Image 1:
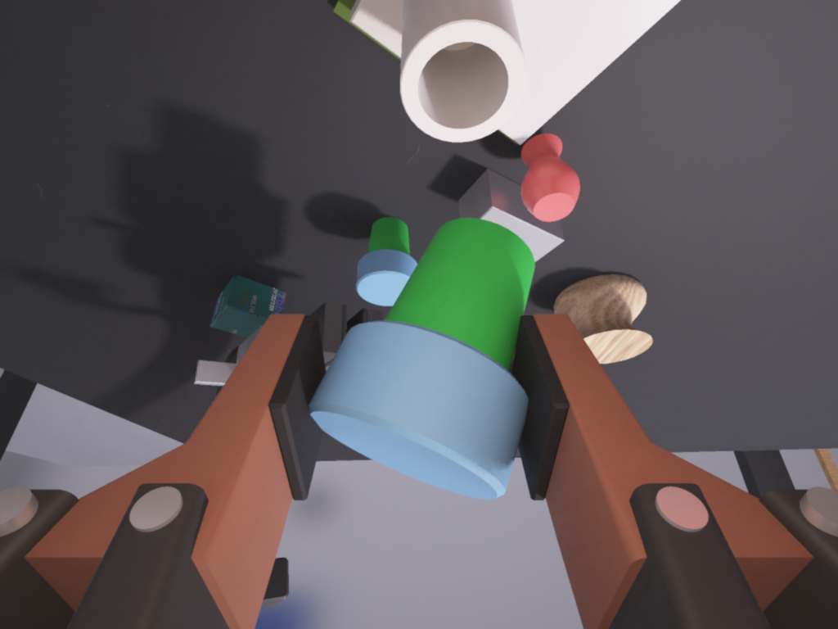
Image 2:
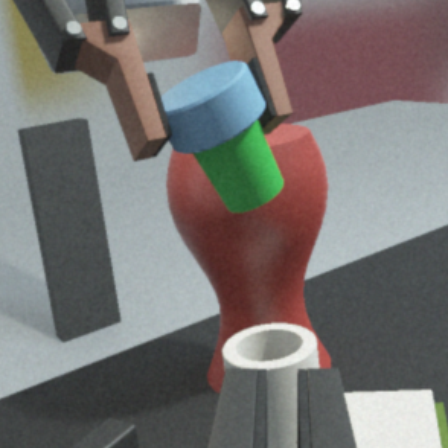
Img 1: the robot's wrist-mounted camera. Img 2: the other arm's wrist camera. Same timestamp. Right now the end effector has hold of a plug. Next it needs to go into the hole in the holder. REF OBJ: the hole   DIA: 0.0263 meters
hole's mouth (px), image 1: (462, 89)
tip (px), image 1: (482, 256)
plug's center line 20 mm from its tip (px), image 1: (451, 331)
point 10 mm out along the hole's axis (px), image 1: (464, 110)
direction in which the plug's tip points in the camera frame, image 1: [0.37, -0.81, 0.45]
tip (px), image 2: (255, 193)
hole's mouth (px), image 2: (269, 344)
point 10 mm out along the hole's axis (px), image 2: (266, 320)
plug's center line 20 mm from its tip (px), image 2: (231, 148)
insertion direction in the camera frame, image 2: [0.10, 0.97, 0.21]
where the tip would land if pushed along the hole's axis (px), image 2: (272, 344)
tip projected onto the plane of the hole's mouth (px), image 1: (467, 91)

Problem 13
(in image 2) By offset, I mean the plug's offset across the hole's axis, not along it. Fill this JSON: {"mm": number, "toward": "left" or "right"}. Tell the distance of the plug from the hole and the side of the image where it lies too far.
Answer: {"mm": 1.4, "toward": "right"}

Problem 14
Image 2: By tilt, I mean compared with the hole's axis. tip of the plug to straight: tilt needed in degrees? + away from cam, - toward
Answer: -11°

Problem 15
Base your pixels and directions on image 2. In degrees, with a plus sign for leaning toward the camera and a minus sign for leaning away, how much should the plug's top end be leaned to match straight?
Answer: -11°

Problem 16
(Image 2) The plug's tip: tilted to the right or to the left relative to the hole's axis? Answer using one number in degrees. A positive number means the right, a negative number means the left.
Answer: 19

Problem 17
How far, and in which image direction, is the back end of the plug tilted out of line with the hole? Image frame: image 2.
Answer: 19° to the left
